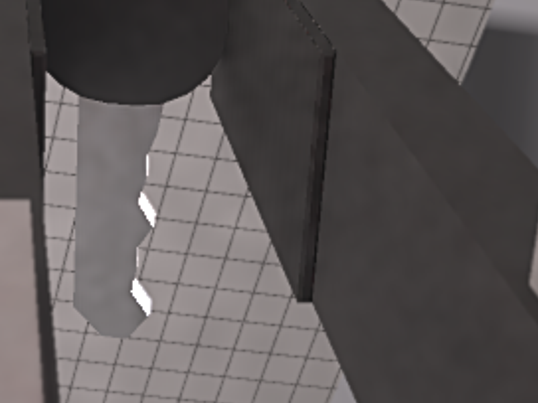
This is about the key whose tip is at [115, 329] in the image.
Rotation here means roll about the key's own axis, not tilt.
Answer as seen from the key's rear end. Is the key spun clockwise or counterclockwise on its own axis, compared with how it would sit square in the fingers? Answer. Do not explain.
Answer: Clockwise
